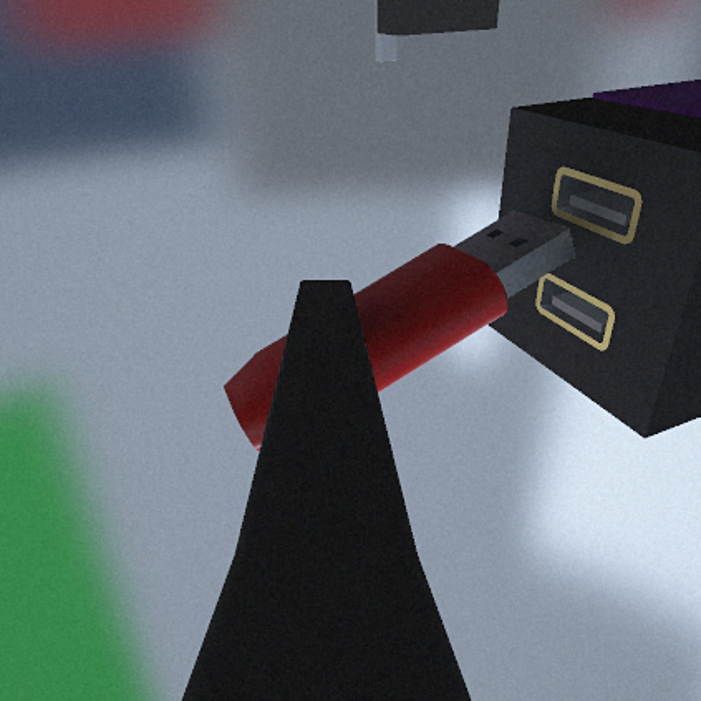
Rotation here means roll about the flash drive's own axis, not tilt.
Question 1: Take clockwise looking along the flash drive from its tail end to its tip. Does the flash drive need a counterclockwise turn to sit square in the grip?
No
